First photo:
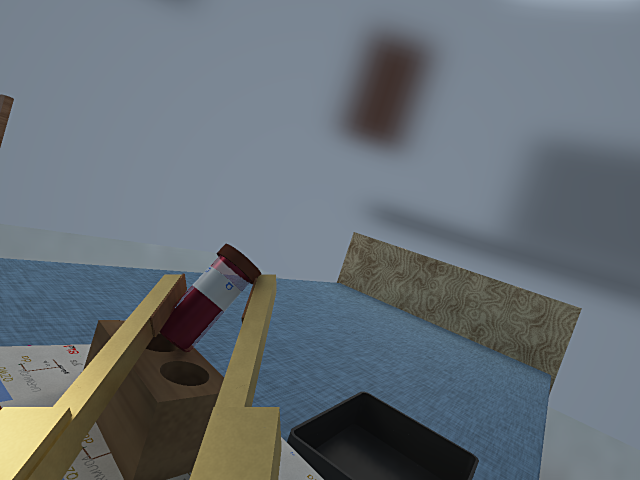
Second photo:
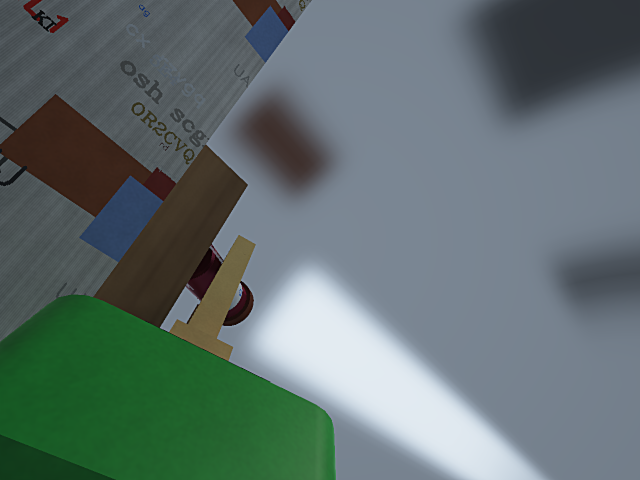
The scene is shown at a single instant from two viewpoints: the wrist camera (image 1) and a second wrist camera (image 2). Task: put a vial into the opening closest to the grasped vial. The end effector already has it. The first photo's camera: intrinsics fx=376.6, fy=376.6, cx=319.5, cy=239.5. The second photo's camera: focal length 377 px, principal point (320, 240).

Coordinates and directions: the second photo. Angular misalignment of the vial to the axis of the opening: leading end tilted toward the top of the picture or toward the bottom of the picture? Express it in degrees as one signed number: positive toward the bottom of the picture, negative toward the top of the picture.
-9
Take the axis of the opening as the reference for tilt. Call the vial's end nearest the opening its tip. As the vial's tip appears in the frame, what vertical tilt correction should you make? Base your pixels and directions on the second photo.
Tip tilted down
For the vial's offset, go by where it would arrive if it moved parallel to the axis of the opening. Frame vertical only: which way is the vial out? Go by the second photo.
Toward the bottom
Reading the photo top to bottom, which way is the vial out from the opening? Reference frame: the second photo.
Toward the bottom
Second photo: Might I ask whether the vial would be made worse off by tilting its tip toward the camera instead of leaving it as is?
Yes
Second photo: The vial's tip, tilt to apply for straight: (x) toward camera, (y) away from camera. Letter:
y
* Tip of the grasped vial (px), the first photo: (171, 339)
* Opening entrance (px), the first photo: (157, 341)
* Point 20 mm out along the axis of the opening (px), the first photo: (169, 303)
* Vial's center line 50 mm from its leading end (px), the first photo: (242, 261)
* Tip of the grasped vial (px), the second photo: (191, 257)
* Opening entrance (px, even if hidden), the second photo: (194, 235)
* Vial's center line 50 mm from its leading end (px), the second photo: (231, 303)
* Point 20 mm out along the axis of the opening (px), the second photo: (228, 261)
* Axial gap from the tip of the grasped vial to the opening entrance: 4.8 mm
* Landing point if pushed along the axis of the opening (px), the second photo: (182, 251)
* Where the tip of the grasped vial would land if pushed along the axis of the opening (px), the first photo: (168, 349)
